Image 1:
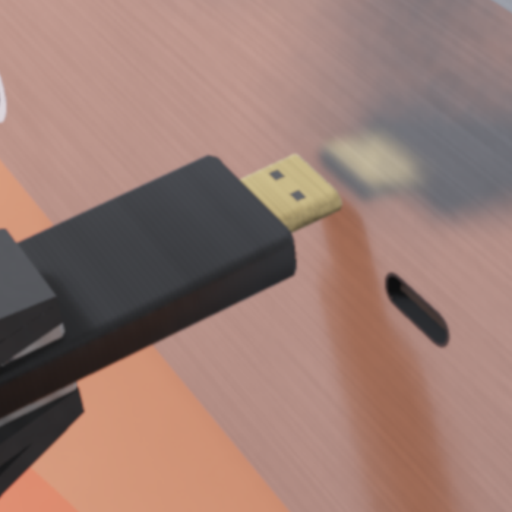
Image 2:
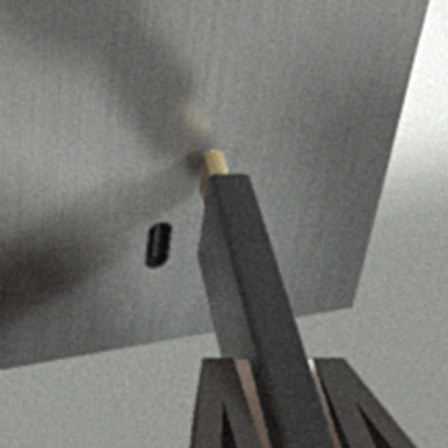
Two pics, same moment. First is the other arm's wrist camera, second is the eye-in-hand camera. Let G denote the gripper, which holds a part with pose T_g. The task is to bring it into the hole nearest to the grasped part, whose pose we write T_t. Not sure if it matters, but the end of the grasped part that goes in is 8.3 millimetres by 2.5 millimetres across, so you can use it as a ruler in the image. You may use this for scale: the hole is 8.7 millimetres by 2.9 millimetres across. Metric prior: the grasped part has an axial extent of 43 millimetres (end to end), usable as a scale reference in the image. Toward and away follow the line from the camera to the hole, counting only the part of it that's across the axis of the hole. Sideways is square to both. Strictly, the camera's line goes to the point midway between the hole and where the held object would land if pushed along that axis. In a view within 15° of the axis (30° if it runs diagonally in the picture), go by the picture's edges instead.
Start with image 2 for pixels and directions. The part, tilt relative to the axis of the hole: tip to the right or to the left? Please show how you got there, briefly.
Tip at [210, 172]
30 mm back along its center line: [269, 386]
If it were straight, that would be at [318, 384]
The difference has a component of 45.5 px to the left
At about 9.42 px/mm, that's 45.5 / 9.42 = 4.8 mm
Its back end leans asin(4.8 / 30) = 9° that way, so its tip points to the right
So: Right

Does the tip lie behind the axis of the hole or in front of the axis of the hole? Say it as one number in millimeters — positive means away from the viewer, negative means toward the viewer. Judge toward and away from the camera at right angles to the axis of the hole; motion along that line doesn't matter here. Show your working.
Image 2: tip at [210, 172], hole at [158, 245]
Image 1: tip at [318, 181], hole at [416, 309]
Let g be the gap along the axis, d the offset away from image 2's camera, and s the offset to the right in image 2
s ≈ 10.5 mm
In image 2 it looks -5.8 mm out along the axis: 0.81 g + 0.59 d - 0.02 s = -5.8
In image 1 it looks 4.0 mm out along the axis: 0.85 g - 0.47 d - 0.23 s = 4.0
Solving: g = 1.3 mm, d = -11.3 mm
So: -11.3

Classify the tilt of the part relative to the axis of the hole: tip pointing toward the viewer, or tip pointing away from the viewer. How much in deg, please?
5 deg away

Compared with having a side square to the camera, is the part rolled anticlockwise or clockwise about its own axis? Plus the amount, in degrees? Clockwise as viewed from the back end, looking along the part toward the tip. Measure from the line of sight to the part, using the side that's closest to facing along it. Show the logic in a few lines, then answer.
Across its tip, its midline runs from [201, 172] to [220, 172]
Square to the camera, that would run from [201, 174] to [220, 170]
So it's rolled about 17° clockwise
So: 17 deg clockwise

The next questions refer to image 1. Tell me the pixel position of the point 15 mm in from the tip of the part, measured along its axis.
[179, 246]

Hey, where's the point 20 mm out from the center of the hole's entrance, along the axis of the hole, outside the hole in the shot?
[223, 378]

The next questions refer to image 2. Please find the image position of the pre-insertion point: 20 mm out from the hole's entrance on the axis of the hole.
[214, 379]

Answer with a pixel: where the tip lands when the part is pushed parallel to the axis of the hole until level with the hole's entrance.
[207, 164]

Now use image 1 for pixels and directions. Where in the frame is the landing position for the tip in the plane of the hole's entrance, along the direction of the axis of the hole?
[330, 177]
